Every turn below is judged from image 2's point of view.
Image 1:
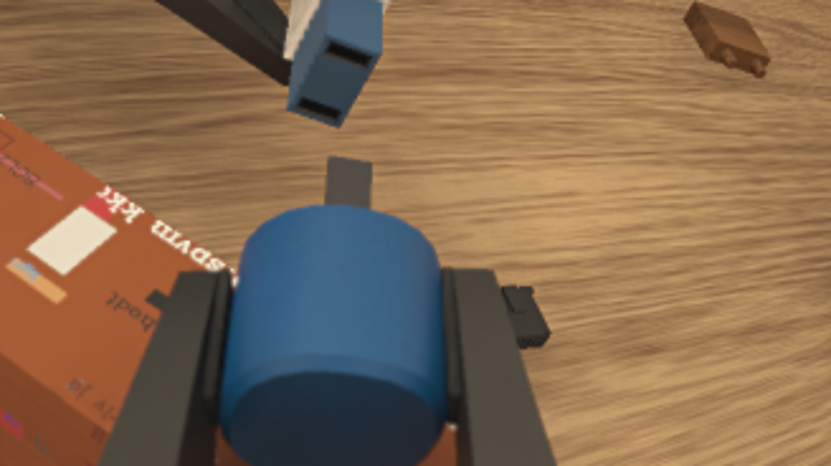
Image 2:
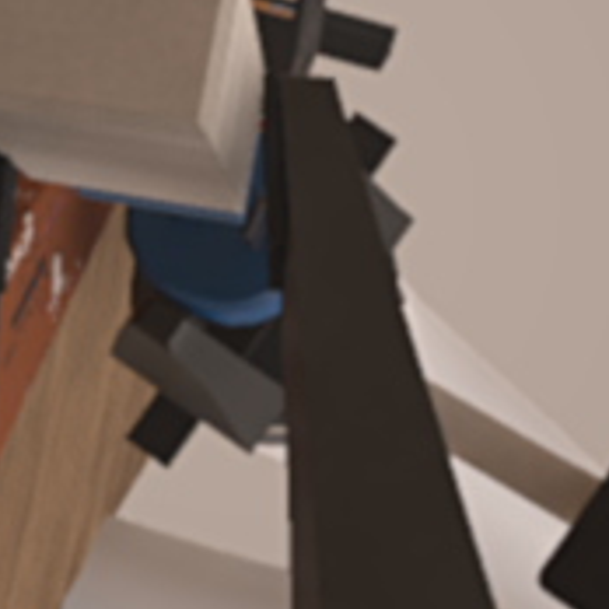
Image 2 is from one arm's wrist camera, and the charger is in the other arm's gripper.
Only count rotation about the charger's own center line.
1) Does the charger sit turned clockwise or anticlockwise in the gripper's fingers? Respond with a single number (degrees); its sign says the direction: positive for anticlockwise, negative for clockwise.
12
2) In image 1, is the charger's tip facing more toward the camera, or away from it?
Away
